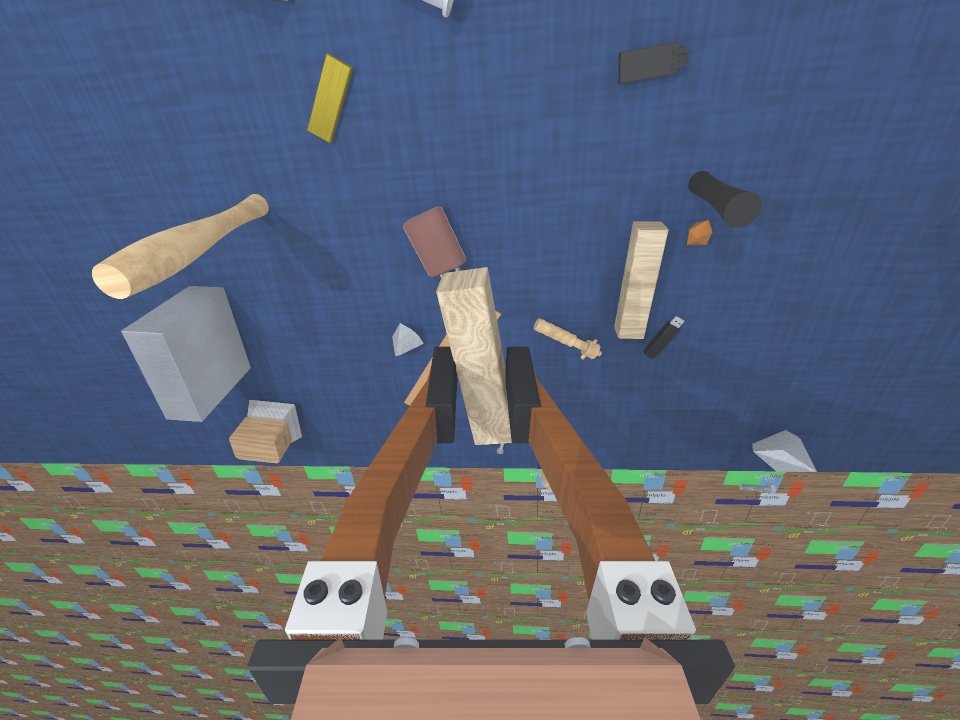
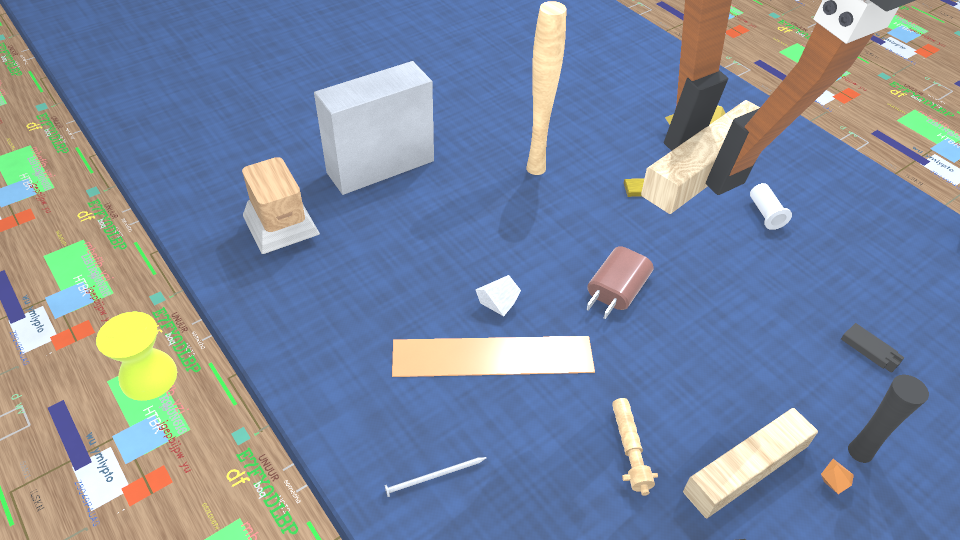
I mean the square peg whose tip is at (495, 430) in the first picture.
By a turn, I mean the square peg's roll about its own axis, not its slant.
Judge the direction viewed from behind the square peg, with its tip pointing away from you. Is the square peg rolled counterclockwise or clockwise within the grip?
clockwise
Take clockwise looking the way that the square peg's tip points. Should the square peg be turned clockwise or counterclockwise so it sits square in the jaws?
counterclockwise
